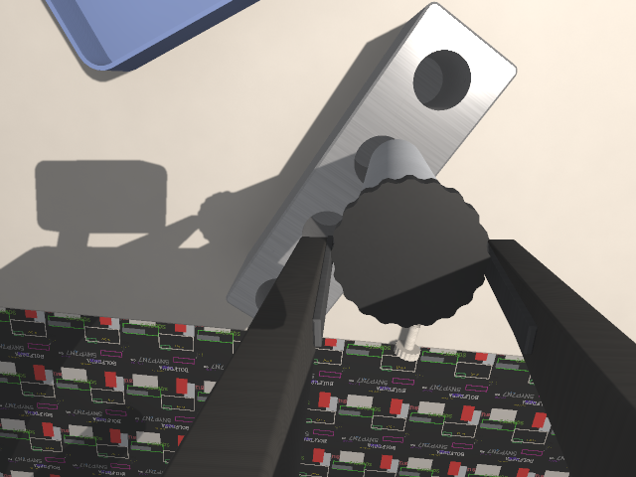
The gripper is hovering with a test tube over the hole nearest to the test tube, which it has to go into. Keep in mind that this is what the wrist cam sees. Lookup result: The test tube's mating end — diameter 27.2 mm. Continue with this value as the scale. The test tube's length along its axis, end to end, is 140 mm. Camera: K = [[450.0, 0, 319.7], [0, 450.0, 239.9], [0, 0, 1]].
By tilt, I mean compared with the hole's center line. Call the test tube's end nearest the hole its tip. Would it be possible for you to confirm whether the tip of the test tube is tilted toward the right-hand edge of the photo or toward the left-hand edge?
It is tilted toward the right-hand edge.

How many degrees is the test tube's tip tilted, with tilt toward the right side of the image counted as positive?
6°

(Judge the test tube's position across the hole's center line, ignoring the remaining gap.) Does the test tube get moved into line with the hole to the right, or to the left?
left

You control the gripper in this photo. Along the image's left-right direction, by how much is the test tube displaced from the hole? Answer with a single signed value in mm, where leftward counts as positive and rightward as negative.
-7.3 mm

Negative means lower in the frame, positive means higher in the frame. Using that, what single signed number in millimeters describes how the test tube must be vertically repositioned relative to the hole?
+0.8 mm

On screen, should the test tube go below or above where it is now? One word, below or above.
above

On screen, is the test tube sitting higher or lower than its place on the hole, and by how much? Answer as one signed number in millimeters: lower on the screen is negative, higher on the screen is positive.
-0.8 mm

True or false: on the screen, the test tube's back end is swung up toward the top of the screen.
True

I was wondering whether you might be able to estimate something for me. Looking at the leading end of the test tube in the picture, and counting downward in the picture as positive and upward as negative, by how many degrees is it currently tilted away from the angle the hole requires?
+2°
